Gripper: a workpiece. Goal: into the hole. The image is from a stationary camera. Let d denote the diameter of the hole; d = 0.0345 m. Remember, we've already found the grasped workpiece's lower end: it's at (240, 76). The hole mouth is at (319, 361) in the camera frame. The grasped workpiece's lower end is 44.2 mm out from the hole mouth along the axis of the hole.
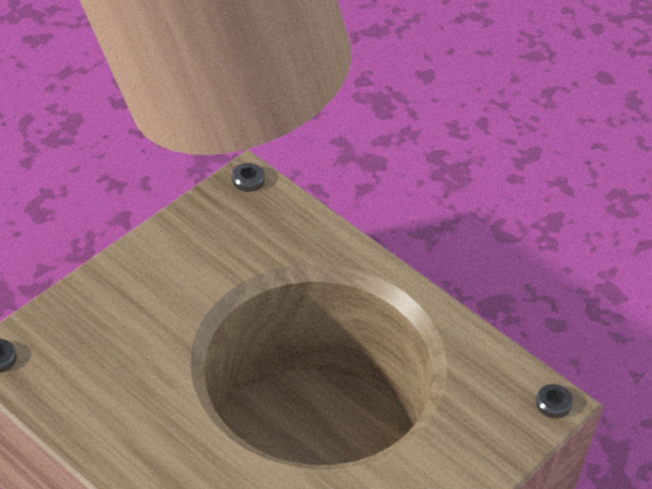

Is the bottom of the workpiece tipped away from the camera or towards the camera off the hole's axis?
towards
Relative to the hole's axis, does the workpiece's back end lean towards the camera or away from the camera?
away
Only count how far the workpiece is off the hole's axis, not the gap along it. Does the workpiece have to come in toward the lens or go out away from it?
in
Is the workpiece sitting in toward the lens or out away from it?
out
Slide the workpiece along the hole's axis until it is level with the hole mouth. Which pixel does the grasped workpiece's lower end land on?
(240, 292)
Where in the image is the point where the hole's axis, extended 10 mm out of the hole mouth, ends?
(322, 319)
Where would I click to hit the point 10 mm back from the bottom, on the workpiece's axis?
(217, 13)
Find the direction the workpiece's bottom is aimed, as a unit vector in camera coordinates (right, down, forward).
[0.22, 0.64, 0.74]
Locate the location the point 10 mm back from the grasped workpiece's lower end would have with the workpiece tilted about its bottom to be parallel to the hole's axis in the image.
(240, 15)
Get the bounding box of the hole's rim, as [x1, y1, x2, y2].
[204, 274, 433, 456]
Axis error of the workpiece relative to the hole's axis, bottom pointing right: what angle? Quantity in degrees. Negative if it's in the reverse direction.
+17
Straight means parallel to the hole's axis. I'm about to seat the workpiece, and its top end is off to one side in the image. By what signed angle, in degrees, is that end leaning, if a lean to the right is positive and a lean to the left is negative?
-17°
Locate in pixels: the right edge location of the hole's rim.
(433, 364)
